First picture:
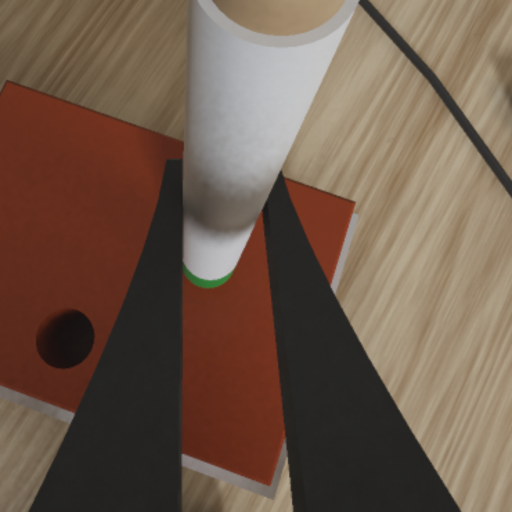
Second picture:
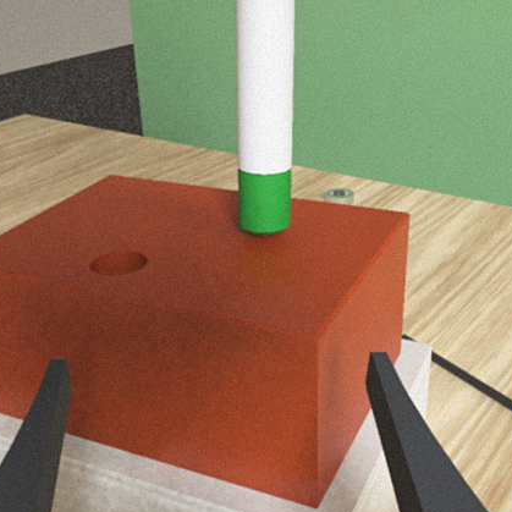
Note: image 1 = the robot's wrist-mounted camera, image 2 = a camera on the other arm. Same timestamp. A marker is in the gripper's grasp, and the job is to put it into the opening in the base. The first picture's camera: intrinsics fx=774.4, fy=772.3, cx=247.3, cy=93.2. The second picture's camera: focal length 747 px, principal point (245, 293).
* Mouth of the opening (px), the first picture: (65, 338)
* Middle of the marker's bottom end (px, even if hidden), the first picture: (208, 261)
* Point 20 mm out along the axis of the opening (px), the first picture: (46, 335)
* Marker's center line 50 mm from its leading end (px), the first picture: (220, 209)
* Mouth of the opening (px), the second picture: (118, 263)
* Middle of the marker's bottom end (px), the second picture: (264, 227)
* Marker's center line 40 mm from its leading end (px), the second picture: (264, 35)
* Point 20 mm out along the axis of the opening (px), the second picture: (106, 170)
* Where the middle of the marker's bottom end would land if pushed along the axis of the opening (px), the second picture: (264, 233)
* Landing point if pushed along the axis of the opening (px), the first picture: (208, 262)
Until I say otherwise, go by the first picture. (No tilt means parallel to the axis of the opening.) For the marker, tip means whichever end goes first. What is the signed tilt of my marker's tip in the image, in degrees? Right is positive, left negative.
-2°
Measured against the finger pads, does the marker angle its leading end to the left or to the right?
Left
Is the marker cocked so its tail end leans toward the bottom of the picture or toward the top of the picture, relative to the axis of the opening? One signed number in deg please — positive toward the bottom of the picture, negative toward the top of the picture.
-2
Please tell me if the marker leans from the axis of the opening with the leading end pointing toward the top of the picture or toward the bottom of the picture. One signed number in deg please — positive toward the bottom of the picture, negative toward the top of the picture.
+2
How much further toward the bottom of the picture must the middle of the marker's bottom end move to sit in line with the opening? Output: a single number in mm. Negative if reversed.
+15.5
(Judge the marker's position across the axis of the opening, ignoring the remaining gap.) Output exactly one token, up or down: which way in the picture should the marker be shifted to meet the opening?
down
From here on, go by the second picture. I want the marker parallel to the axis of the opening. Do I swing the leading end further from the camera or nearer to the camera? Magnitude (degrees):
Further, 1 deg
